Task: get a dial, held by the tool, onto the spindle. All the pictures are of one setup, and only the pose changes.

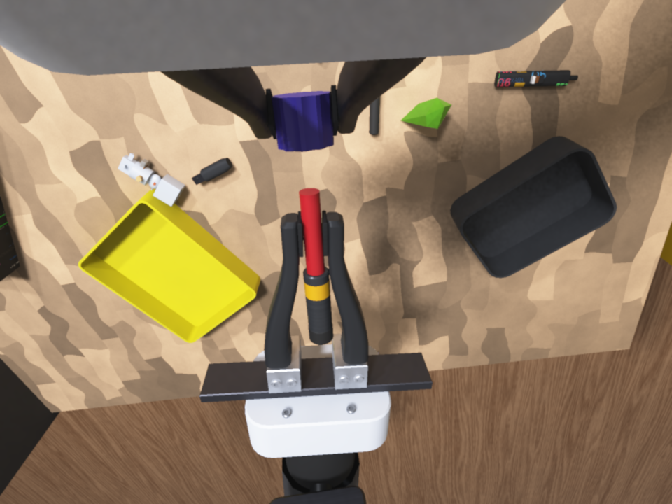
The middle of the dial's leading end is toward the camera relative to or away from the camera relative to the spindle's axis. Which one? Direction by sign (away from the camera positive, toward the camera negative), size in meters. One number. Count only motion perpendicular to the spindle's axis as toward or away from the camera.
0.0017

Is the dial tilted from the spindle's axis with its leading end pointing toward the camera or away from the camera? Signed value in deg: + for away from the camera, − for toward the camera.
-3

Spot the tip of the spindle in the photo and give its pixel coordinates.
(309, 191)

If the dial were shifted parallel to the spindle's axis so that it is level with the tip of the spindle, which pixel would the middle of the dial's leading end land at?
(310, 190)

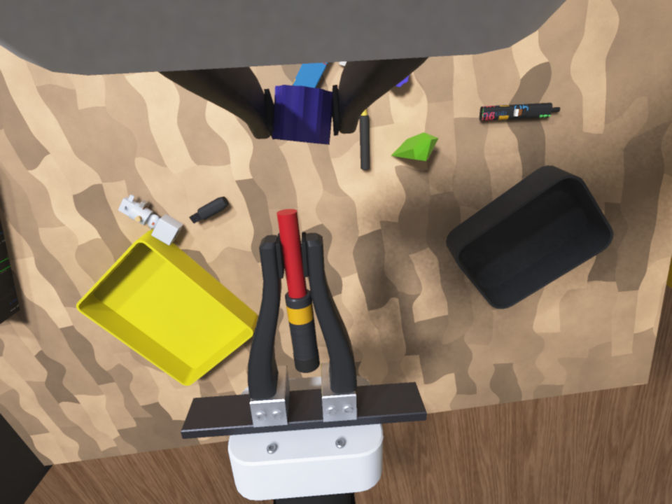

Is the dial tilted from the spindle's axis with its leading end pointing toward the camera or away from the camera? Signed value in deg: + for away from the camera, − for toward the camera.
-6

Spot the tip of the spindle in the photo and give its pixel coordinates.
(286, 211)

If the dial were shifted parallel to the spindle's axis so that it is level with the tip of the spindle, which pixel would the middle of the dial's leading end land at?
(309, 210)

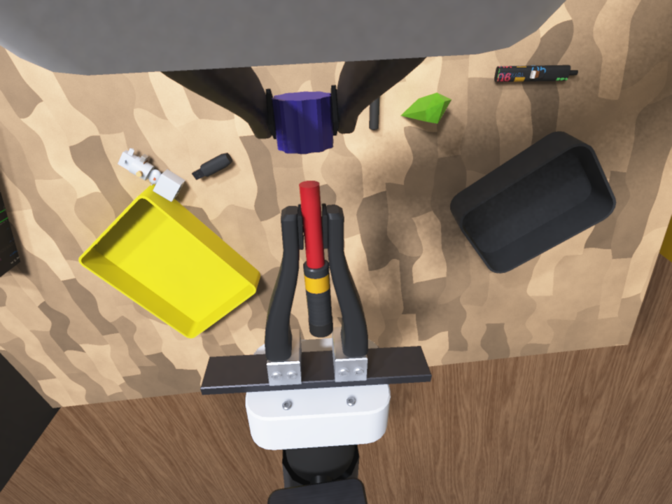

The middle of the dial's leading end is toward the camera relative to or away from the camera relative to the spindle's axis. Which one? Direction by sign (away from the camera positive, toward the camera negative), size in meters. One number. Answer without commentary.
0.0000

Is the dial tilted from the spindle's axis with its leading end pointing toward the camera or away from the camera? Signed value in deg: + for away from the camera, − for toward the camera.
0

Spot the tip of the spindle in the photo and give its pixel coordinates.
(309, 184)

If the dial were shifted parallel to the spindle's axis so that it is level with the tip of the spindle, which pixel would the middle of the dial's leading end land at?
(309, 184)

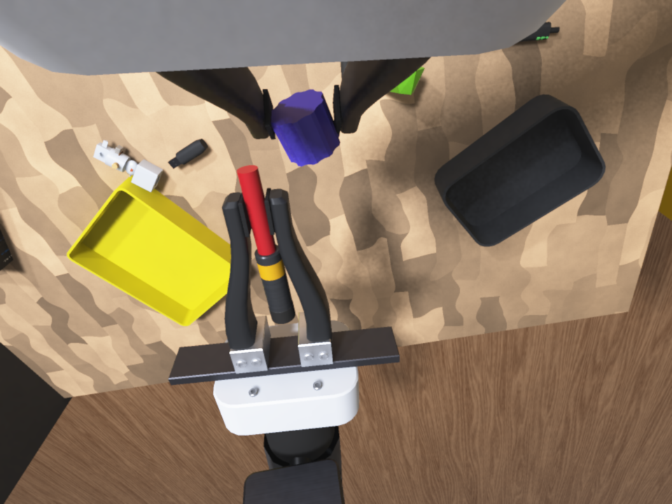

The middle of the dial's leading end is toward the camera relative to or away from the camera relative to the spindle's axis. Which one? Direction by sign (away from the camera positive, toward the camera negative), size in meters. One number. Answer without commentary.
0.0002

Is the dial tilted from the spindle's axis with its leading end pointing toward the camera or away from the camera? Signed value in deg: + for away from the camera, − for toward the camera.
12

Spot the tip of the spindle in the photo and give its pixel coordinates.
(247, 169)

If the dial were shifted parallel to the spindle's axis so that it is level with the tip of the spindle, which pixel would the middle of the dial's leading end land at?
(316, 157)

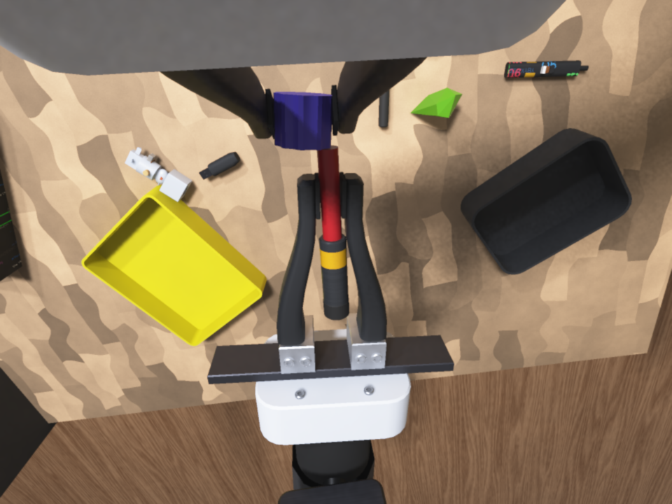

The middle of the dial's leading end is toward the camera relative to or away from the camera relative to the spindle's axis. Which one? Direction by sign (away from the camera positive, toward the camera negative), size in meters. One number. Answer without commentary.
-0.0007

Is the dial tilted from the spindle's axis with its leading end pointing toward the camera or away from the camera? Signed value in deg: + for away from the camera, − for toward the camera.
-1

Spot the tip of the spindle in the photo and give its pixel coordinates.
(327, 147)

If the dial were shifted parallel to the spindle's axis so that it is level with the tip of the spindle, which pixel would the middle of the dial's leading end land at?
(303, 149)

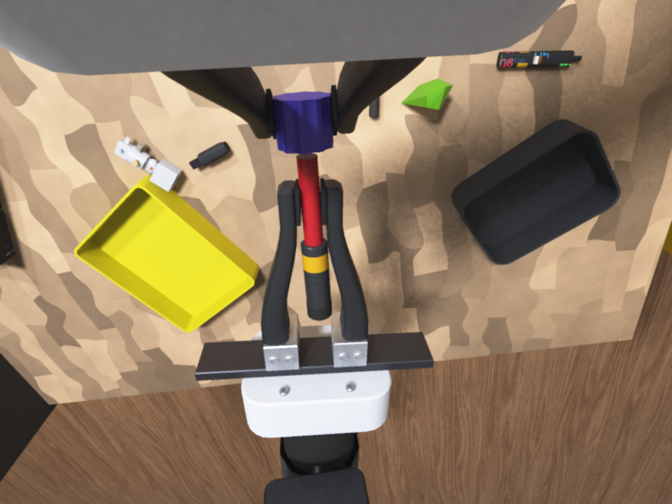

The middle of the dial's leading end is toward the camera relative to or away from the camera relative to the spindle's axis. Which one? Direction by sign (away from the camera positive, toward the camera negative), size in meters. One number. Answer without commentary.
0.0000

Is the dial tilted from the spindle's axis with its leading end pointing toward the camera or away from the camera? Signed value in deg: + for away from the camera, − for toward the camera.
0

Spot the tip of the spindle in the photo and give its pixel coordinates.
(306, 156)

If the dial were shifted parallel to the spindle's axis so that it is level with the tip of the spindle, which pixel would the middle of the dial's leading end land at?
(306, 156)

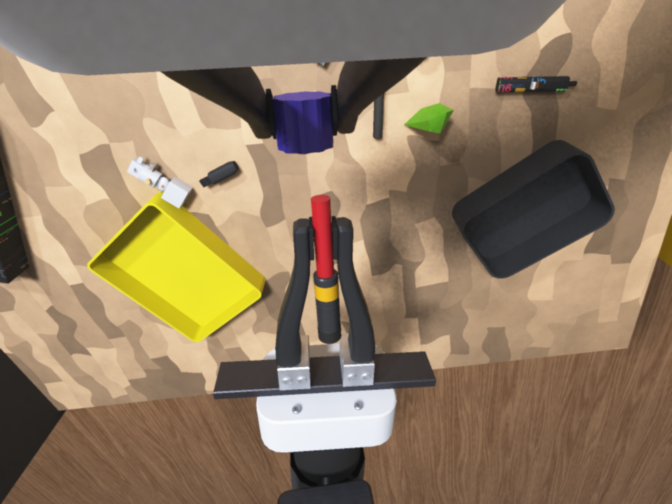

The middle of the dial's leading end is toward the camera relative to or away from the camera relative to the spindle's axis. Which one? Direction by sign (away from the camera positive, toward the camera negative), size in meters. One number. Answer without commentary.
-0.0038

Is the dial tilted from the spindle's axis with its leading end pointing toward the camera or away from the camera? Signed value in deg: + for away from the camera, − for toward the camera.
0

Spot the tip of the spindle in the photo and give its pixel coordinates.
(320, 198)

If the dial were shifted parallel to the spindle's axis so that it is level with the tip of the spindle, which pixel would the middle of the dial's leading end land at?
(310, 202)

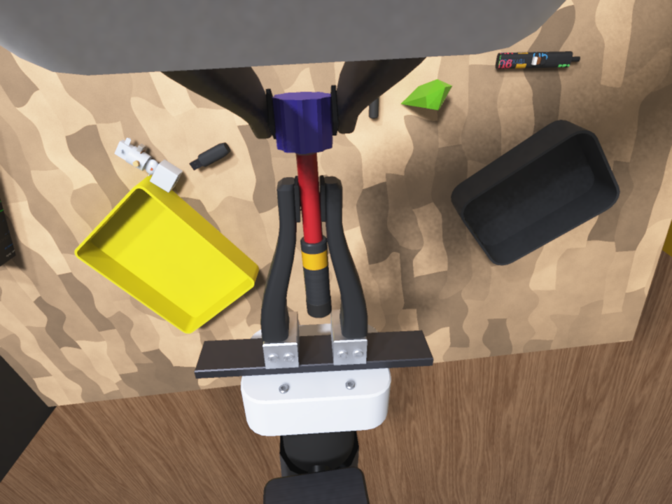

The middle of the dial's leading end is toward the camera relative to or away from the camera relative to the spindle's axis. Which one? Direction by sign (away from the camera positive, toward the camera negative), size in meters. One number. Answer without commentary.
-0.0016

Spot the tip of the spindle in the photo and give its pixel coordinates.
(306, 152)

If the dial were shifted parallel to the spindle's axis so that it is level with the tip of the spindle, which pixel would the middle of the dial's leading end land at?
(305, 153)
